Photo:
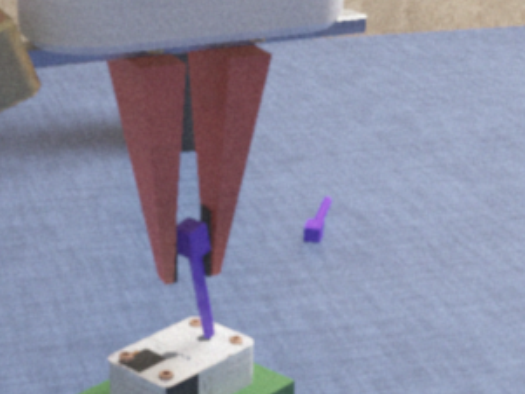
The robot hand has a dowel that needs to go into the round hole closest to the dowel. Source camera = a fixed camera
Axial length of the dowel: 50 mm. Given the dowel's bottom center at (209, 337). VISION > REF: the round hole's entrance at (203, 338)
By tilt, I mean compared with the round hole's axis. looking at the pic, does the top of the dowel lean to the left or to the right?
left

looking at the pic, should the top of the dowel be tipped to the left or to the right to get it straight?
right

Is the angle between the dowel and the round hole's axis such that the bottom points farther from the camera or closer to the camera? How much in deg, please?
12 degrees farther

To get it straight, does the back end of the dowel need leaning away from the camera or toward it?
Away from the camera

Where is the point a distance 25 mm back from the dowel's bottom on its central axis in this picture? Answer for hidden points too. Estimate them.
(199, 283)

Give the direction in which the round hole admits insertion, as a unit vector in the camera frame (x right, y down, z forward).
[-0.01, 0.89, 0.46]

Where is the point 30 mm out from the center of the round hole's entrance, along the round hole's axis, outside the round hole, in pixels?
(203, 263)

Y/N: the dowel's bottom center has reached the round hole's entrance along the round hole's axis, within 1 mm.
Yes

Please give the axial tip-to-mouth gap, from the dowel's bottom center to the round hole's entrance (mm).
0.3

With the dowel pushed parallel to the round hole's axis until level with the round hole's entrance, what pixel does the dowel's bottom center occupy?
(209, 337)
